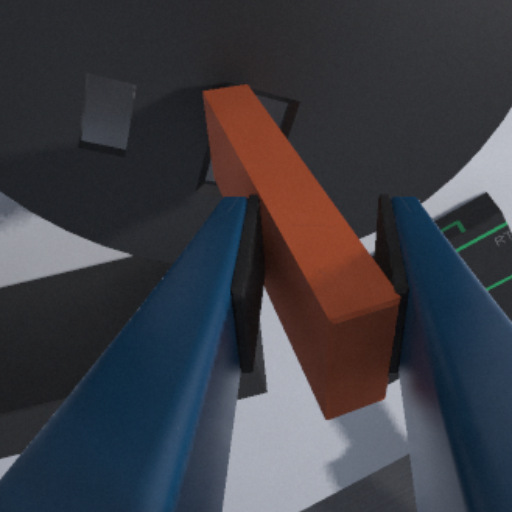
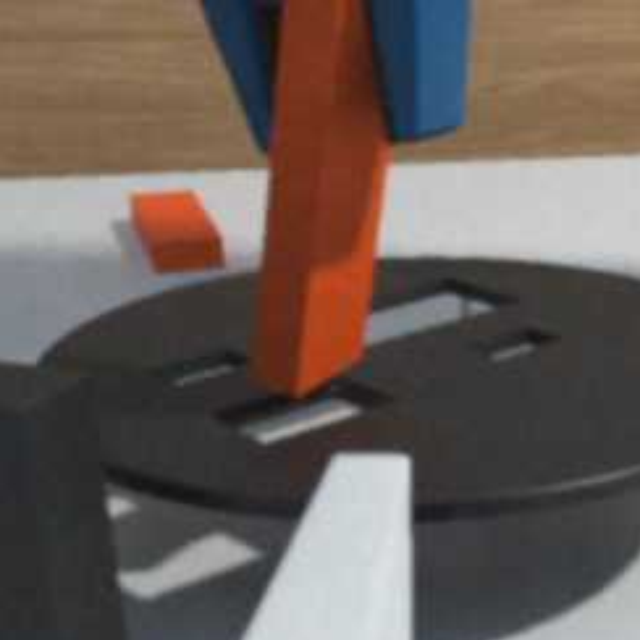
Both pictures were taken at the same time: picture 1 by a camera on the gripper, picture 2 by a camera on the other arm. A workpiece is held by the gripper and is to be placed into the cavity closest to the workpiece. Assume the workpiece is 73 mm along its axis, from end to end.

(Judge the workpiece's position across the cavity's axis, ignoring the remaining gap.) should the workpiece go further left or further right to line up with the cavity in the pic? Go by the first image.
further right

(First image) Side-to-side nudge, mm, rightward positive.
4 mm

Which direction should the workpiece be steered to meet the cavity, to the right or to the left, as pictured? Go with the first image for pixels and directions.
It should be steered to the right.

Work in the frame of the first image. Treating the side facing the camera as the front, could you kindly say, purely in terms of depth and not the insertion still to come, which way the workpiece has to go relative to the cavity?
Toward the back

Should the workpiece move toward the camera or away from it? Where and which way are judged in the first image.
away

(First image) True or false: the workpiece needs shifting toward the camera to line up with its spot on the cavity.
False

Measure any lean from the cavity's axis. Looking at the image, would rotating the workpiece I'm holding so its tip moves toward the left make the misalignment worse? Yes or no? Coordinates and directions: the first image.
Yes

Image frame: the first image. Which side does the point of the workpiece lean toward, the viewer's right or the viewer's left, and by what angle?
The viewer's left, 13°

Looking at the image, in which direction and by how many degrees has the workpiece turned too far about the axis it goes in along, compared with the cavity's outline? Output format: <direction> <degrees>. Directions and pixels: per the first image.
counterclockwise 19

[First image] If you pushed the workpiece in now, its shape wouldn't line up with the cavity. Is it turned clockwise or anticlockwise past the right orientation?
It's turned anticlockwise past it.

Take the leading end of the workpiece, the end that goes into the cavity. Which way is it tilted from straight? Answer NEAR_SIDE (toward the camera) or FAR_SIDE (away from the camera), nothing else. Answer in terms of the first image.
NEAR_SIDE

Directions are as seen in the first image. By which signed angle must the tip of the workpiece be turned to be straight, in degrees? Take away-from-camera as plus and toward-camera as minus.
+2°

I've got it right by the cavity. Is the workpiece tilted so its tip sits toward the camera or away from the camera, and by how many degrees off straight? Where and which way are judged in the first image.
Tip toward the camera, 2°
